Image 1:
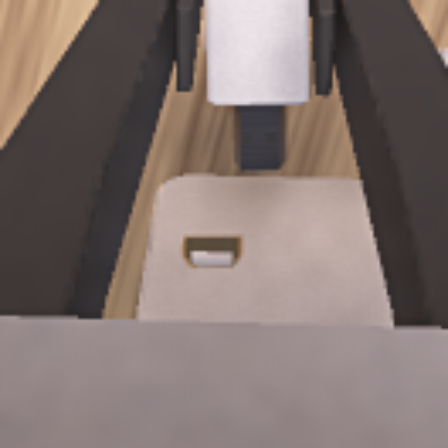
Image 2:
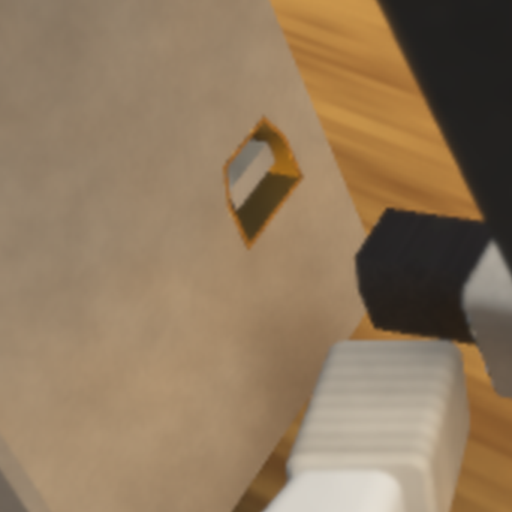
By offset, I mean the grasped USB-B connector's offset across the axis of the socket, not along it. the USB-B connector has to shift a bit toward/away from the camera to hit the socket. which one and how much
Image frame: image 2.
away, 4.8 mm
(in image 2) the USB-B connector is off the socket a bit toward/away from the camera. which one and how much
toward, 4.8 mm
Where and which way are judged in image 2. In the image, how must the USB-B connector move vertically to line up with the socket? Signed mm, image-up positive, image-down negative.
+5.2 mm
